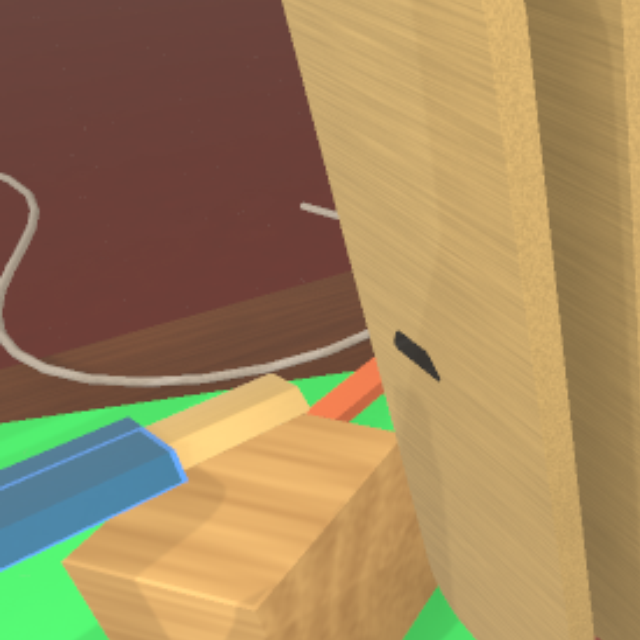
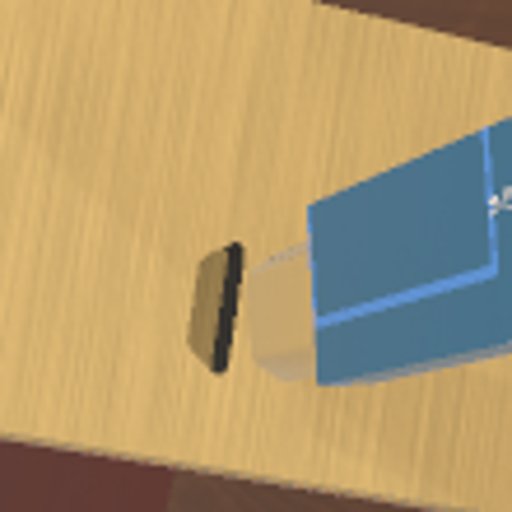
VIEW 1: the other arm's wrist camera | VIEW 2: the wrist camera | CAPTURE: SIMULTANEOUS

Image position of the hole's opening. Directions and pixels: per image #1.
(414, 352)
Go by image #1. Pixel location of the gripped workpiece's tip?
(287, 389)
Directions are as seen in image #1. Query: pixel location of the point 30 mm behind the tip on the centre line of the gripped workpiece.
(35, 502)
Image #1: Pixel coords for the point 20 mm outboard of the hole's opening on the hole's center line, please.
(282, 415)
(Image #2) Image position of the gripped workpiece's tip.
(265, 318)
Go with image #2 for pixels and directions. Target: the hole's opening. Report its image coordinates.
(215, 306)
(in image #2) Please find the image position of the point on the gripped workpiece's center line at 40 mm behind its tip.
(461, 255)
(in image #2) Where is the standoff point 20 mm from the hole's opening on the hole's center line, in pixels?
(299, 297)
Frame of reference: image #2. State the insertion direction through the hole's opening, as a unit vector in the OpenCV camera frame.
[-0.36, 0.07, 0.93]
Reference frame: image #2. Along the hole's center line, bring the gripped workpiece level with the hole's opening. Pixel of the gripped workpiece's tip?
(192, 324)
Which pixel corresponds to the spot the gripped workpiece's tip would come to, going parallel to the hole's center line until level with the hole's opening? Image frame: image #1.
(404, 336)
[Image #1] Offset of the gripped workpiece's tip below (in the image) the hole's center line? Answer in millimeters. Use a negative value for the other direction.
-2.9
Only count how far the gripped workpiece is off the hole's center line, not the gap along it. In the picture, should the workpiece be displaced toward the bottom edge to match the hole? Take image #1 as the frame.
Yes
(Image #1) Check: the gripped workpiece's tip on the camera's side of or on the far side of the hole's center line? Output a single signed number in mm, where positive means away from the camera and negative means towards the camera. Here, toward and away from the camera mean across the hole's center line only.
0.5
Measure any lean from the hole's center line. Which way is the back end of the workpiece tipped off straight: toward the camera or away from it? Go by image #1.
The back end is tipped toward the camera.
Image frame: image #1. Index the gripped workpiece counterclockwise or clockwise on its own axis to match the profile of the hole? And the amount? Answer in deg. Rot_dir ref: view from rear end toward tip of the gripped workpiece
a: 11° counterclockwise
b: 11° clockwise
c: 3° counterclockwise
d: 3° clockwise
b
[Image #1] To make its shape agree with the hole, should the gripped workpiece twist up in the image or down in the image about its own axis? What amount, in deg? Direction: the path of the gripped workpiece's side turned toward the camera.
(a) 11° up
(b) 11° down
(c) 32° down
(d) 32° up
b
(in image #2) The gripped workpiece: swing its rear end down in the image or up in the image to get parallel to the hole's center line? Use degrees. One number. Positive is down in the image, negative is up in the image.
5
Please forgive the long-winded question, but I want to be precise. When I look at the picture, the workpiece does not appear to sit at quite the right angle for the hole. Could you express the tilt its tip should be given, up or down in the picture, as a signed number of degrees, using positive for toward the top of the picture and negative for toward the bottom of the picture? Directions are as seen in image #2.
+5°
